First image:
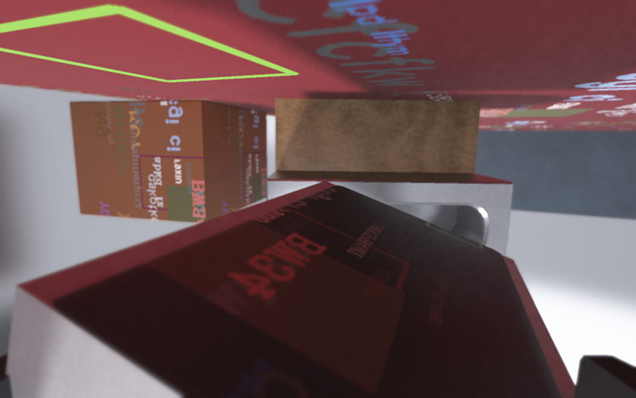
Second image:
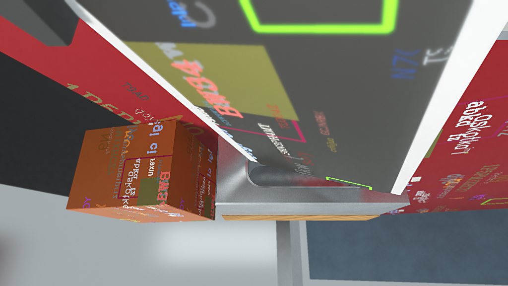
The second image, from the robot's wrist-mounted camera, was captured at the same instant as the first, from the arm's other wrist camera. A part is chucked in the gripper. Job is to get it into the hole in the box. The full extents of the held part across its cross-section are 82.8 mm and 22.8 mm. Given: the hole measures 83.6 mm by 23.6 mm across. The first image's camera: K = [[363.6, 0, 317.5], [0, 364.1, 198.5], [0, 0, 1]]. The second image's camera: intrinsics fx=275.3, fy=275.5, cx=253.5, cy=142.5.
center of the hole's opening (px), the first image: (396,229)
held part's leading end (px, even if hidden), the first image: (404,239)
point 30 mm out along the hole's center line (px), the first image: (413,249)
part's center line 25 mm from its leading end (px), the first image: (395,257)
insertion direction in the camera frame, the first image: [0.00, -0.17, 0.99]
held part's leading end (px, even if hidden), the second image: (322,158)
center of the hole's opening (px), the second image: (316,166)
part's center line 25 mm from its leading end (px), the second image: (315,142)
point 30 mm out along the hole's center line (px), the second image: (328,148)
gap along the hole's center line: 16 mm
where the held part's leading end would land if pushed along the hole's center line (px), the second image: (316,167)
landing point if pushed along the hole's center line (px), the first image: (396,230)

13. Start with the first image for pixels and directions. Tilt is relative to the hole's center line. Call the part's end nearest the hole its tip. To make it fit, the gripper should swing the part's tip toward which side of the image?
Left

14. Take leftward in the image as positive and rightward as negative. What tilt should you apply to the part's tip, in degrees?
20°

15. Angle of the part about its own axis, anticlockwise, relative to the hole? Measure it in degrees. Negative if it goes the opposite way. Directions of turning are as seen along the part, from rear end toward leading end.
-19

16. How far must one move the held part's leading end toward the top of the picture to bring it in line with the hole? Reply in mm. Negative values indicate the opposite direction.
0
